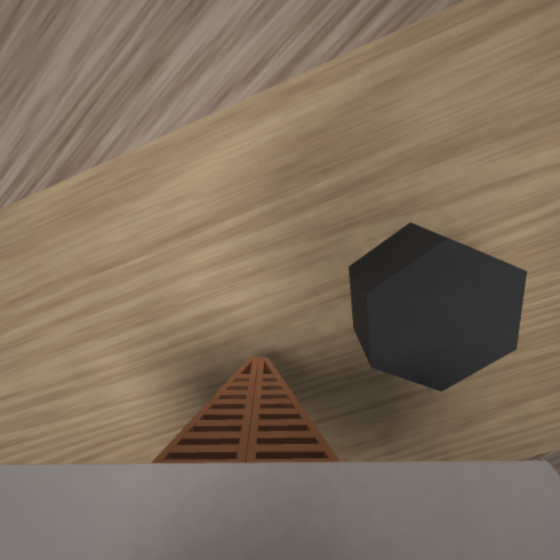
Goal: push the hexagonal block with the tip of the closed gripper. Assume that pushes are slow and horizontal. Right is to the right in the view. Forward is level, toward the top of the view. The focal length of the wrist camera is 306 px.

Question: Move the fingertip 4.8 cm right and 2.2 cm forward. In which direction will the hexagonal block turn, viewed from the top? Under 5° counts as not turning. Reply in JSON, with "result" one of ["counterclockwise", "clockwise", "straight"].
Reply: {"result": "straight"}

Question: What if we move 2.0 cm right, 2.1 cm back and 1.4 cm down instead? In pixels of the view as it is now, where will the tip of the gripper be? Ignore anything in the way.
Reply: [302, 386]
